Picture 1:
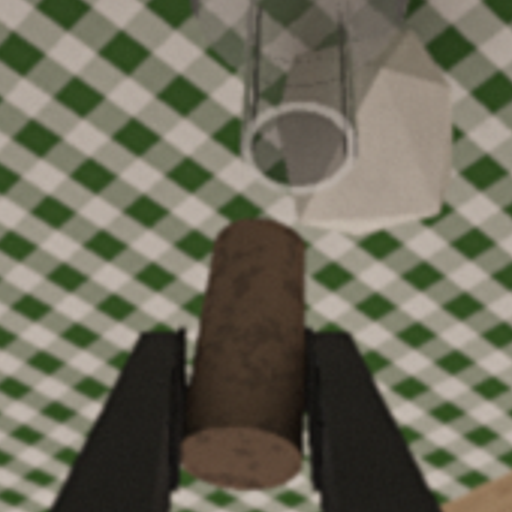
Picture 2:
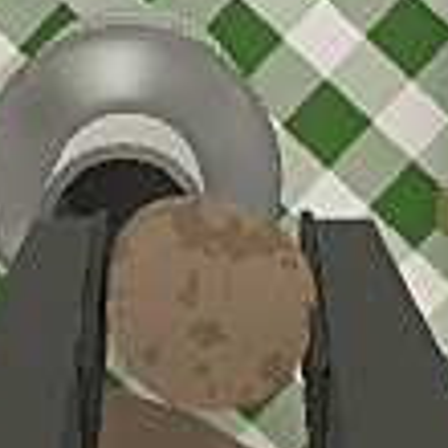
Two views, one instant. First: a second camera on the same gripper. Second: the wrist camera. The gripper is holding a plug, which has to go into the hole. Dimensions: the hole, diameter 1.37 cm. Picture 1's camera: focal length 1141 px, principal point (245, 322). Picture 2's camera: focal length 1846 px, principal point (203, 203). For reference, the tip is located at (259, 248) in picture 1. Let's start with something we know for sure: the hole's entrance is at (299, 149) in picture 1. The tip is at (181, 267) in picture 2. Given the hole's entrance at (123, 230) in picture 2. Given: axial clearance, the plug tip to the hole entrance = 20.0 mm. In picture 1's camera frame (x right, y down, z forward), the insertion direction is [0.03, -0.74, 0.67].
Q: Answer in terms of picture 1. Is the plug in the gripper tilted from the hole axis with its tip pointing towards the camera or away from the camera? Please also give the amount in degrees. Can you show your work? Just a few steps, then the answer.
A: Tip at (259, 248)
30 mm back along its center line: (241, 452)
If it were straight, that would be at (254, 440)
The difference has a component of 13.4 px away from the camera
At about 5.3 px/mm, that's 13.4 / 5.3 = 2.5 mm
Its back end leans asin(2.5 / 30) = 5° that way, so its tip points towards the camera
Answer: towards, 5°
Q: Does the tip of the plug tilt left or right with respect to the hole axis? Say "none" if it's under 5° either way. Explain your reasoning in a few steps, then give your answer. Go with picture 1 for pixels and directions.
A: Tip at (259, 248)
30 mm back along its center line: (241, 452)
If it were straight, that would be at (254, 440)
The difference has a component of 13.4 px left
At about 9.01 px/mm, that's 13.4 / 9.01 = 1.5 mm
Its back end leans asin(1.5 / 30) = 3° that way, so its tip points right
Answer: none
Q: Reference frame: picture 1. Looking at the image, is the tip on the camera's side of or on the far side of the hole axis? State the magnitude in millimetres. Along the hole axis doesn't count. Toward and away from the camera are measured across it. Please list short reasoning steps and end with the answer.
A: Tip at (259, 248), hole at (299, 149)
Gap along the axis ≈ 20.0 mm
Pushed straight in, it lands at (262, 148)
Its miss has a component of 0.9 px towards the camera
Scale that way ≈ 5.61 px/mm
Offset = 0.9 / 5.61 = 0.2 mm
Answer: camera's side, 0.2 mm
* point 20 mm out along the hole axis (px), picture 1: (299, 250)
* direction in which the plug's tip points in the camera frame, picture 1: [0.08, -0.80, 0.60]
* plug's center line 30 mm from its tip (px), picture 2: (210, 305)
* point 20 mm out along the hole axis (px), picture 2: (120, 266)
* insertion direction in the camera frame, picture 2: [-0.03, -0.14, 0.99]
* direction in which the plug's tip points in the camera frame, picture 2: [-0.08, -0.05, 1.00]
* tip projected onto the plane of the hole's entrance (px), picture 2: (177, 231)
